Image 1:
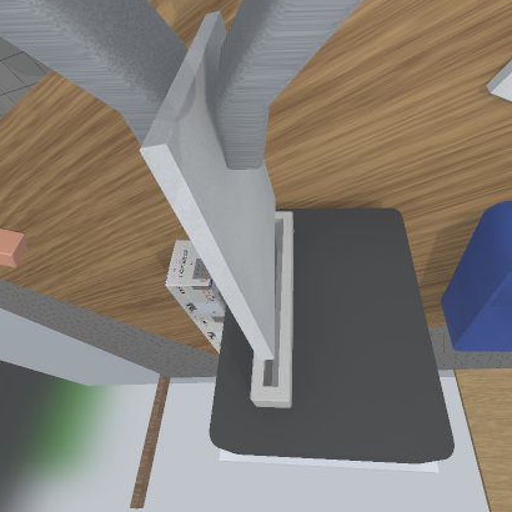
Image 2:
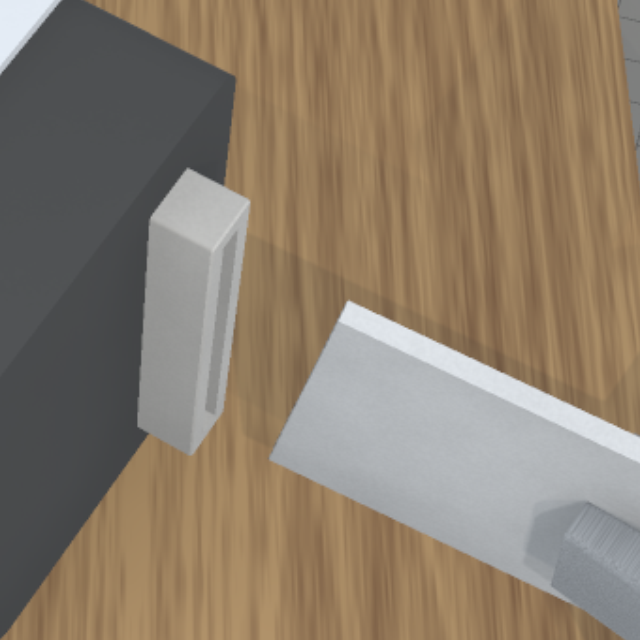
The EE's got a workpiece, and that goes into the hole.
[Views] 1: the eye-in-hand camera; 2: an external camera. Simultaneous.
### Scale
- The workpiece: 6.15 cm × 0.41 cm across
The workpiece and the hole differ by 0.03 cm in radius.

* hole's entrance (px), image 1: (274, 289)
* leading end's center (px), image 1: (268, 263)
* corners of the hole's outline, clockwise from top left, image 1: (272, 218), (283, 218), (278, 386), (262, 386)
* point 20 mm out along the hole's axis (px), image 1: (270, 263)
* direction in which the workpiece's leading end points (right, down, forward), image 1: [0.21, 0.74, 0.64]
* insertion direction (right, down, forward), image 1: [0.08, 0.65, 0.75]
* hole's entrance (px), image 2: (219, 338)
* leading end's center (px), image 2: (304, 385)
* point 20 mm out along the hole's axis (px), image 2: (318, 391)
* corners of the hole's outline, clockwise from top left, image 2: (238, 227), (215, 415), (202, 434), (223, 248)
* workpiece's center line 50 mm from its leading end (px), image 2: (568, 510)
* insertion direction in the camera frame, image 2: [-0.84, -0.48, 0.26]
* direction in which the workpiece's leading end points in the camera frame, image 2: [-0.90, -0.43, 0.08]
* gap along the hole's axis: 17.0 mm
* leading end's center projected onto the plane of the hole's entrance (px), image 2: (220, 340)
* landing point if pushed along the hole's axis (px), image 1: (273, 284)
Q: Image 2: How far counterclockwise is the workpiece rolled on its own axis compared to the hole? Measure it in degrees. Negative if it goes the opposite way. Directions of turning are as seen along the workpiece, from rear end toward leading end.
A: +4
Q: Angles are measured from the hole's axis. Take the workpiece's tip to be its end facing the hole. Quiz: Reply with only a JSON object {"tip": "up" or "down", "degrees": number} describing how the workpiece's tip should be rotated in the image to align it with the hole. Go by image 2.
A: {"tip": "up", "degrees": 3}
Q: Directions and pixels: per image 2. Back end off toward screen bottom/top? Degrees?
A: Toward screen top, 3°
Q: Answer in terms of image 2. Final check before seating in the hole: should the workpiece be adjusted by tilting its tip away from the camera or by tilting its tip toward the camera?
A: It should be adjusted by tilting its tip 11° away from the camera.
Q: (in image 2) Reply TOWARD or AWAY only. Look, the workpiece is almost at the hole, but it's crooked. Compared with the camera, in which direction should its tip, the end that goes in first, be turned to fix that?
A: AWAY
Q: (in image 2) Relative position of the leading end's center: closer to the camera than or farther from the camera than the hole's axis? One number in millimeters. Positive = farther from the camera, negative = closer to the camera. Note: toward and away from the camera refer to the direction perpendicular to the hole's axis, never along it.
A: +1.9
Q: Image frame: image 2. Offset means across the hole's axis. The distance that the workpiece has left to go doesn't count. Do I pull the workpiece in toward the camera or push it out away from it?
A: Pull it in toward the camera, 1.9 mm.
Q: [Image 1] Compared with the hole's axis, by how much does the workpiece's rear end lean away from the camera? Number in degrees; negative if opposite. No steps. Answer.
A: +10
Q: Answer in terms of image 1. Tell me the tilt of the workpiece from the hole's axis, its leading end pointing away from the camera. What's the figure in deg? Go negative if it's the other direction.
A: -10
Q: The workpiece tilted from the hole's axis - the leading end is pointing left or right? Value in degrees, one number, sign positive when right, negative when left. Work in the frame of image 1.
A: +6
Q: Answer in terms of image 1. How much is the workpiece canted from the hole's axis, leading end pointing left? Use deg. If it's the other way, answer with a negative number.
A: -6
